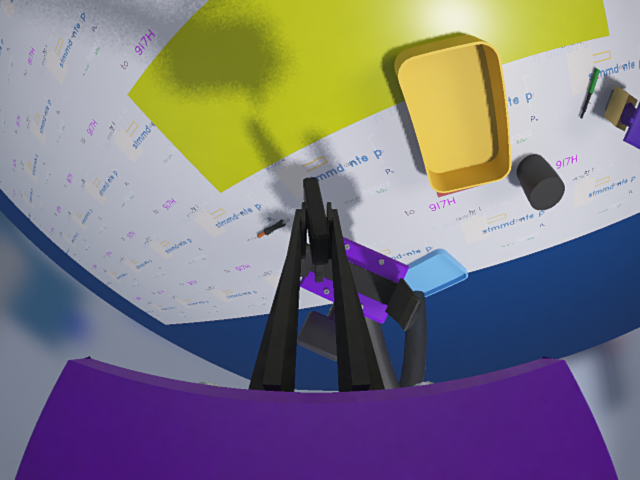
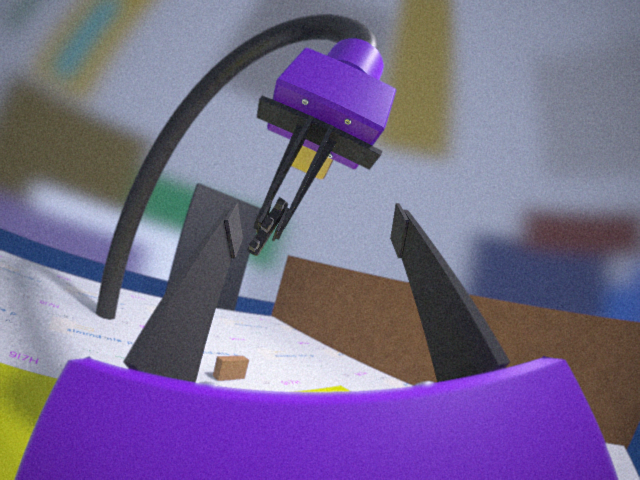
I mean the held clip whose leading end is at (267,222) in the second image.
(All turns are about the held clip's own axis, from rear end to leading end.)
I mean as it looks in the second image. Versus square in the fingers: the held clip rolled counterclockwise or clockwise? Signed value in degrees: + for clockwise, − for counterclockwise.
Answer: 7
